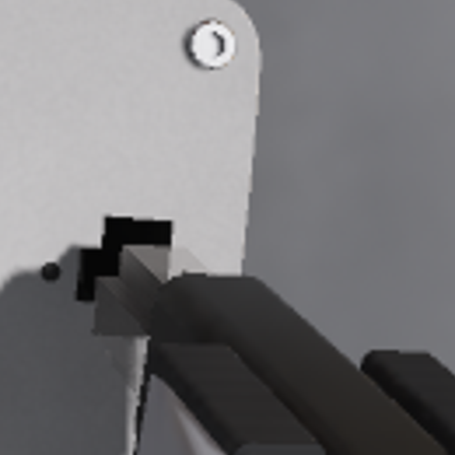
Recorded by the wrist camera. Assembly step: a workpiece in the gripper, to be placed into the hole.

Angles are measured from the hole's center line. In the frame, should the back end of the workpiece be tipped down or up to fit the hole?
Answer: up
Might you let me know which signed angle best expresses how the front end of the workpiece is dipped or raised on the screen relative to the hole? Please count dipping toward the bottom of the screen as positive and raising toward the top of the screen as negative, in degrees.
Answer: -8°
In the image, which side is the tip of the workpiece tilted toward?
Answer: Left
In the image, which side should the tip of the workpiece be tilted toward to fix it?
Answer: Right
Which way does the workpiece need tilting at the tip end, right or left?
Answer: Right
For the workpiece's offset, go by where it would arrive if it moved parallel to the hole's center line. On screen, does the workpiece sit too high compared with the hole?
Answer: No
